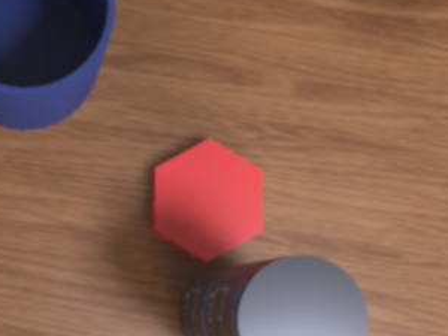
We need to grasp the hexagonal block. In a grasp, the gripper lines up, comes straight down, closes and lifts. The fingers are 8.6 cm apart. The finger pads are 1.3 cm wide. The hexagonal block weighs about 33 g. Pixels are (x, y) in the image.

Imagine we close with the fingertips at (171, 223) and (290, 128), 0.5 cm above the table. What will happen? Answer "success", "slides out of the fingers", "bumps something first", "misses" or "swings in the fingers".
bumps something first
